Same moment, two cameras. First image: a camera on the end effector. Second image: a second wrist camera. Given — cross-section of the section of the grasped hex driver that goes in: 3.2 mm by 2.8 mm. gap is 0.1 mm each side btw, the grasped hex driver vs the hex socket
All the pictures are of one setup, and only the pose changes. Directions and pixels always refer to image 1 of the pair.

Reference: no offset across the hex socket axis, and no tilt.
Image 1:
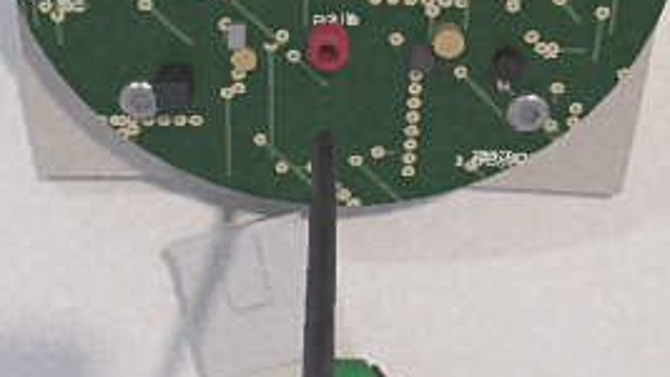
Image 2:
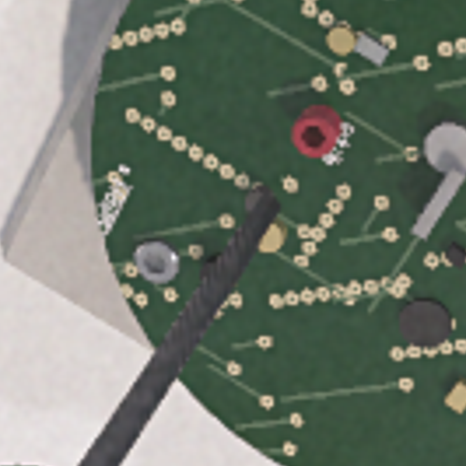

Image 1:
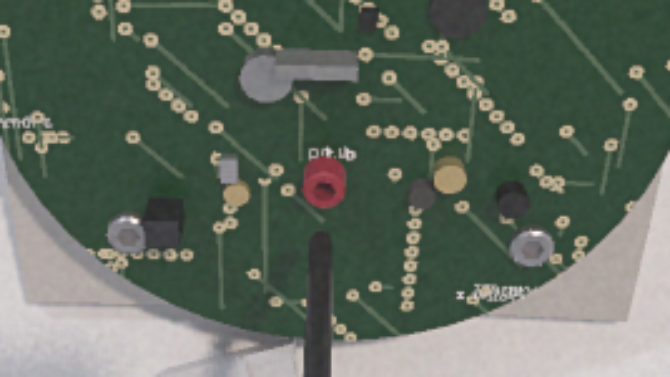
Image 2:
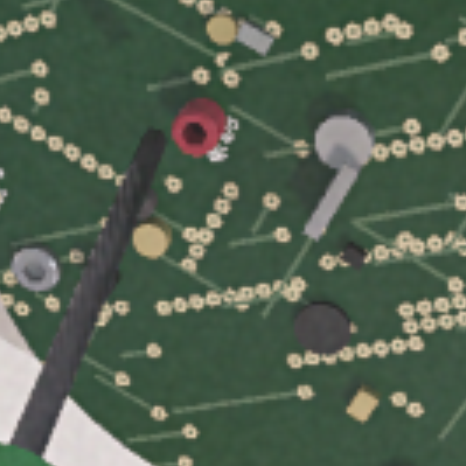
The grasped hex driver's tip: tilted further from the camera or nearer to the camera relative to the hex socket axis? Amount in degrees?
Further, 6°
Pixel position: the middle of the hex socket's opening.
(323, 191)

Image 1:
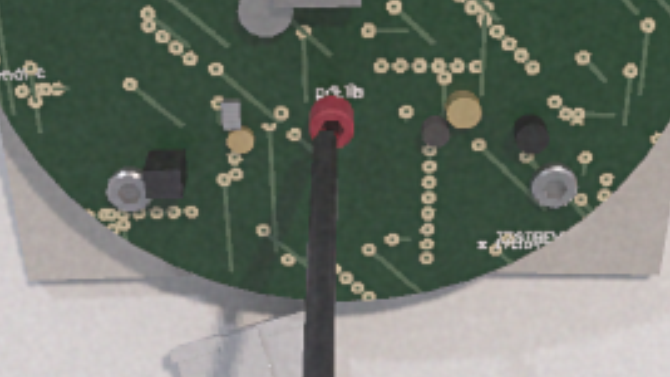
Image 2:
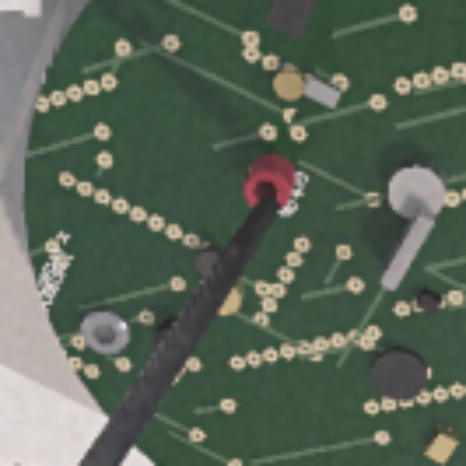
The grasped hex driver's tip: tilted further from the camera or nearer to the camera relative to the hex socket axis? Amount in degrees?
Nearer, 5°
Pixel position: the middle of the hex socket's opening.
(331, 130)
